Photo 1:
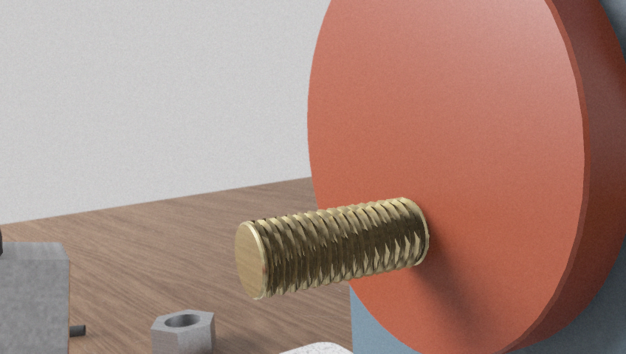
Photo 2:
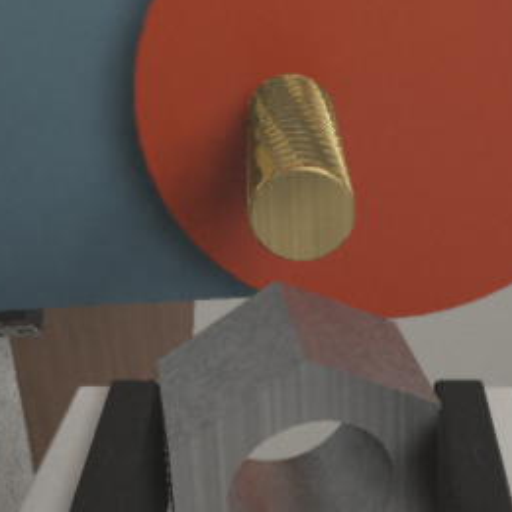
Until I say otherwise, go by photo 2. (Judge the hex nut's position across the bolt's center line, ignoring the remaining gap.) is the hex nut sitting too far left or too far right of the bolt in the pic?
too far left
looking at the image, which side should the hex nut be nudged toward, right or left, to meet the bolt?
right
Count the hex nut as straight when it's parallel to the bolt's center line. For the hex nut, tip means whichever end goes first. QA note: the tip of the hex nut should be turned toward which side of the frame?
Right
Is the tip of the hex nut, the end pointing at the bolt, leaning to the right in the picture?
No
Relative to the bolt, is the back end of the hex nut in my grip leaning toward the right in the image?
Yes
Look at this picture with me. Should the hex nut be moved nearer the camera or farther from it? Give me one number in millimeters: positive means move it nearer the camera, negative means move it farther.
+3 mm
